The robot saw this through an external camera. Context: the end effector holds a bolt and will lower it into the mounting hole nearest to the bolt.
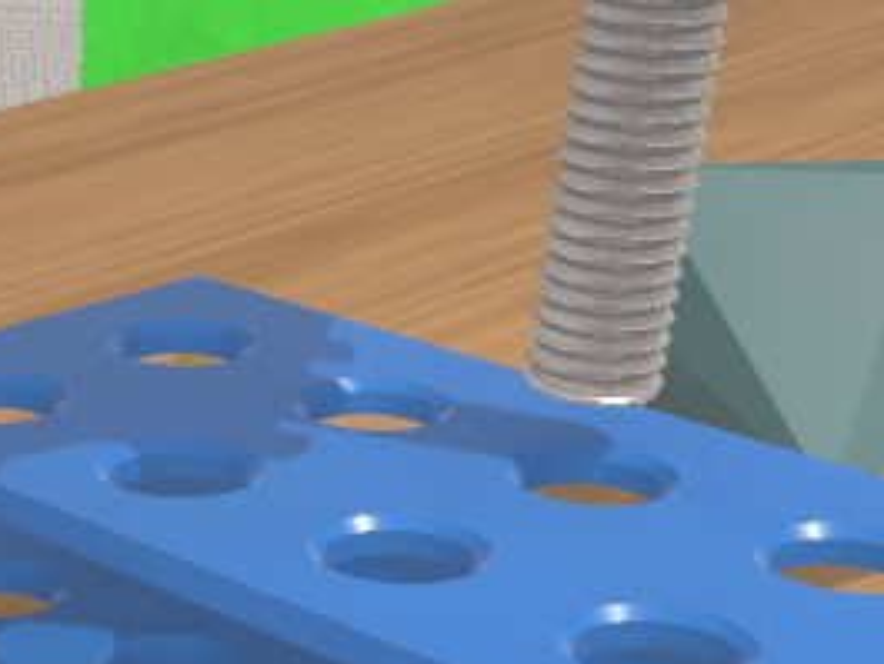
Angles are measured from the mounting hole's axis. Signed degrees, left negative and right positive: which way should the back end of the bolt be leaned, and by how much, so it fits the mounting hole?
-3°
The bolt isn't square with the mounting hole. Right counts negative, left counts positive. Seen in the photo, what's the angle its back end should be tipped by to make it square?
3°
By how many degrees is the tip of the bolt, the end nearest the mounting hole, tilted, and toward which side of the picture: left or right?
3° to the left
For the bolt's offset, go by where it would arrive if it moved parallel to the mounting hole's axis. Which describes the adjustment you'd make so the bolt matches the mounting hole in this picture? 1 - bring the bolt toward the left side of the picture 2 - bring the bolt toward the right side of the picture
2
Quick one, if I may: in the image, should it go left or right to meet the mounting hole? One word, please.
right
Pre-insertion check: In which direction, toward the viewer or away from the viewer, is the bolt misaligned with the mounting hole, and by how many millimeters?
Away from the viewer, 9.1 mm
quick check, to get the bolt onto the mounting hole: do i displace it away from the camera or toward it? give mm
toward the camera, 9.1 mm
